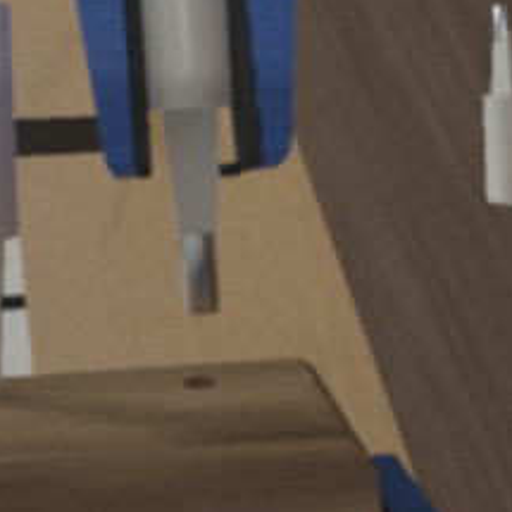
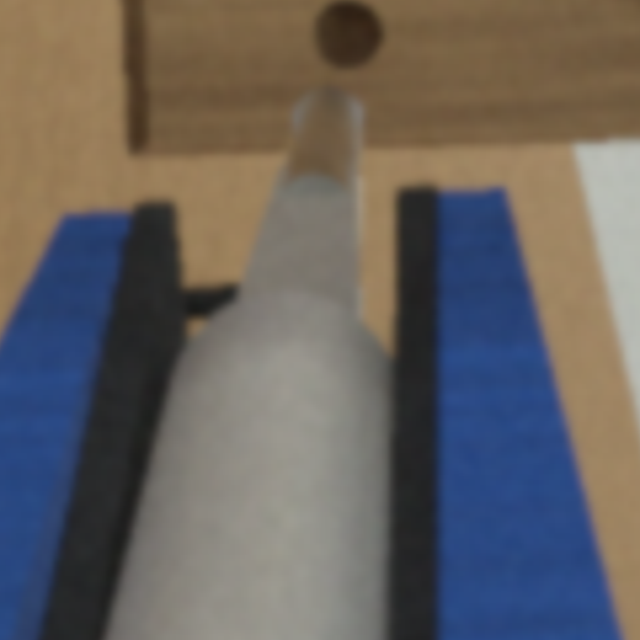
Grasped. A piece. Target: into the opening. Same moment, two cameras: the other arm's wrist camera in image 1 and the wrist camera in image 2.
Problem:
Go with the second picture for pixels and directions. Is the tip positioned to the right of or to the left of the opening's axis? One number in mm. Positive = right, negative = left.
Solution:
-0.5
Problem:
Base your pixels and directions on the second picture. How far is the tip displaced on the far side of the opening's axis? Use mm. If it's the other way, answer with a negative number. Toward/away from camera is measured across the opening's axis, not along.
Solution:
1.2
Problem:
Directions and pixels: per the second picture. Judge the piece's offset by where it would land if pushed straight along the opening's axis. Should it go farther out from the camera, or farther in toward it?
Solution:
Farther in toward the camera, 1.2 mm.
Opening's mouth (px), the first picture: [201, 382]
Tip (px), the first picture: [202, 310]
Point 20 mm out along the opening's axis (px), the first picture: [188, 196]
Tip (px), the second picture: [328, 119]
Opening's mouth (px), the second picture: [347, 34]
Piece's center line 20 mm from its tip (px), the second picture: [292, 366]
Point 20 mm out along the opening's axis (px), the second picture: [323, 243]
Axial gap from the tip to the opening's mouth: 7.3 mm
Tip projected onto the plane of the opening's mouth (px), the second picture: [336, 52]
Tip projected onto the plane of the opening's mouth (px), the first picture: [207, 378]
